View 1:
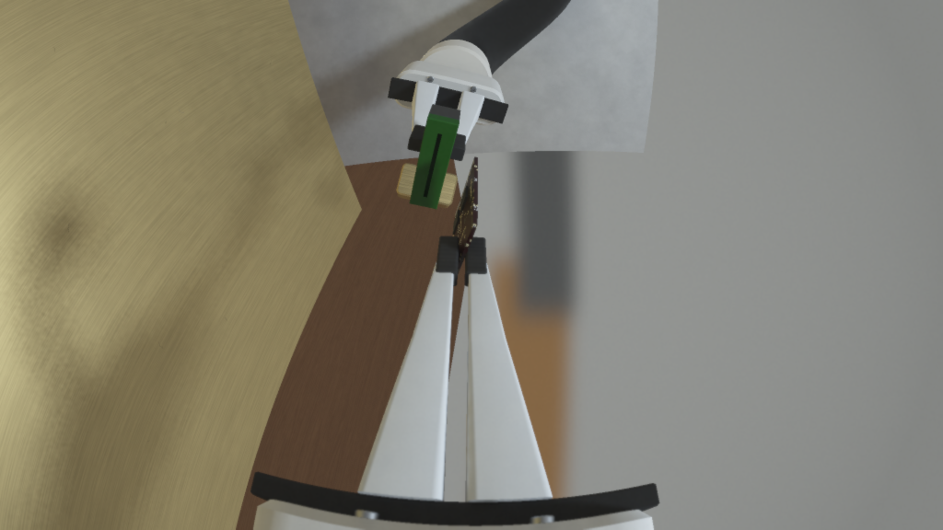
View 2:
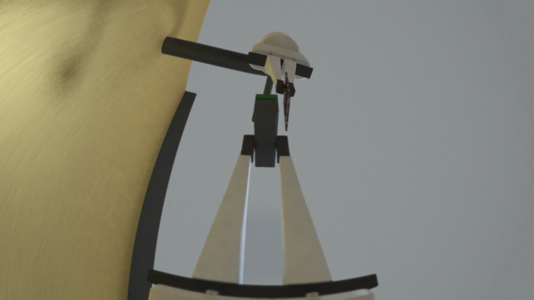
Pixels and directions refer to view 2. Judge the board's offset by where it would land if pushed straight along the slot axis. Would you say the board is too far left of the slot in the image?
No
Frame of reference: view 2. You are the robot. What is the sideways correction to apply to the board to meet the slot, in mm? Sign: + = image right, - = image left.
-17.5 mm
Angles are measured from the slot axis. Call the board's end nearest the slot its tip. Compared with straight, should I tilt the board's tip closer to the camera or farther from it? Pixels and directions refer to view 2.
Closer to the camera.
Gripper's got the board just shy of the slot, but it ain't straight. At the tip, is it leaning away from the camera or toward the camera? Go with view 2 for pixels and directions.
Away
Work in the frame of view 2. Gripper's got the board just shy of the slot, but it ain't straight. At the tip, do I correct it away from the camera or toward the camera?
Toward
